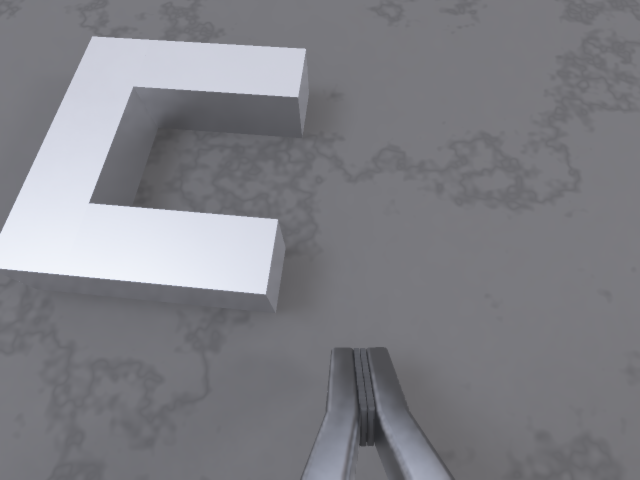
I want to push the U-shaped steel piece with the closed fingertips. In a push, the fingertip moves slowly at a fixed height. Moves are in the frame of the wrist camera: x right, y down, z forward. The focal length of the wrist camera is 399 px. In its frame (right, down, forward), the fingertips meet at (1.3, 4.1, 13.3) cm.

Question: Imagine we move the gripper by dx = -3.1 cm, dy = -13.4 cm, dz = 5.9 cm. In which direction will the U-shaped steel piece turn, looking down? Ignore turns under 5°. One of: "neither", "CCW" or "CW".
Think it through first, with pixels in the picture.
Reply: The push goes from (359, 364) to (283, 47).
In the picture, it goes mostly up.
The center of mass is at (158, 162). Projected to the push's height, it's at (152, 153).
The push's line passes right of the center of mass.
Pushing up, right of the center of mass, turns it counterclockwise.
Answer: CCW

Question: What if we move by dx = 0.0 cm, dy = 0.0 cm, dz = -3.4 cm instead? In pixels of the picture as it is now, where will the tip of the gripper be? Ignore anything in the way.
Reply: (372, 406)

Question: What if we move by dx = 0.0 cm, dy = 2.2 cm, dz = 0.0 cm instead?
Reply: (359, 430)

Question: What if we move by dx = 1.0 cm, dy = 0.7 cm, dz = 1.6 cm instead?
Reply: (381, 370)

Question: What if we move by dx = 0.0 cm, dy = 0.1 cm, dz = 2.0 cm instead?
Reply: (354, 350)

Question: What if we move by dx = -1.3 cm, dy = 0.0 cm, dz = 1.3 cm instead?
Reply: (320, 353)

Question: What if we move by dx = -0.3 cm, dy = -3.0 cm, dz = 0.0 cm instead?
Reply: (349, 273)
